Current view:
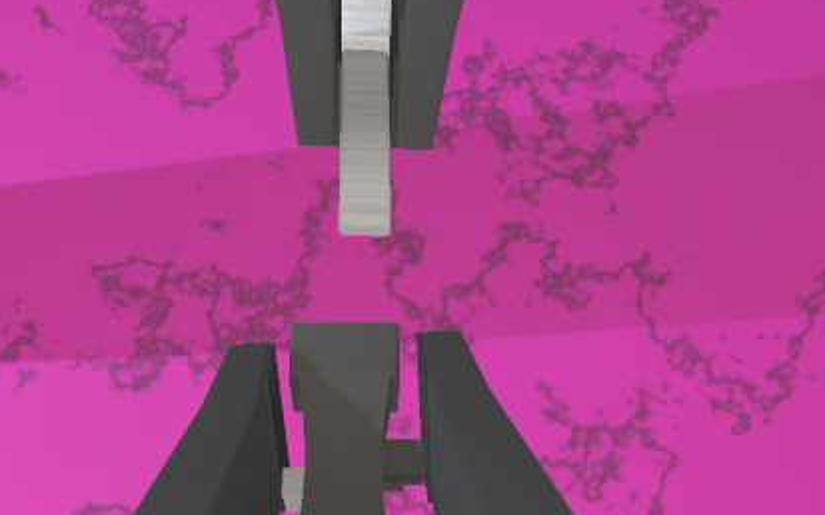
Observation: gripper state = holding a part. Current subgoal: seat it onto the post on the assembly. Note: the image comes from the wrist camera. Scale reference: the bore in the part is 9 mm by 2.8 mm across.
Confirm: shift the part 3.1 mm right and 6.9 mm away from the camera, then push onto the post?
No. That move goes the wrong way. Shift the part 3.1 mm right and 6.9 mm toward the camera. Then slide it straight on.
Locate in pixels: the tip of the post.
(364, 231)
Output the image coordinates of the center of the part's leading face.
(345, 340)
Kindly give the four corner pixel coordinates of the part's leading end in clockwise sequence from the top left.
(290, 321), (399, 321), (397, 358), (295, 358)
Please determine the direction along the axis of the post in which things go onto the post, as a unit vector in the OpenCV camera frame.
[-0.02, -0.92, 0.40]
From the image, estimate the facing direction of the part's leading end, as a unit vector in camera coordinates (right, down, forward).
[-0.02, -0.92, 0.40]
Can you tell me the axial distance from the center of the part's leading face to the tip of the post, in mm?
17.3
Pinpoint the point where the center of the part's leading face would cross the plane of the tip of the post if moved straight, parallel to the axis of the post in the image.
(346, 256)
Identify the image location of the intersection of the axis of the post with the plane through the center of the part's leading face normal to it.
(364, 317)
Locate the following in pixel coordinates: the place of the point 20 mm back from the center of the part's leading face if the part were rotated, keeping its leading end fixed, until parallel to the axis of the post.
(344, 446)
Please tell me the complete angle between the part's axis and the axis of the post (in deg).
0
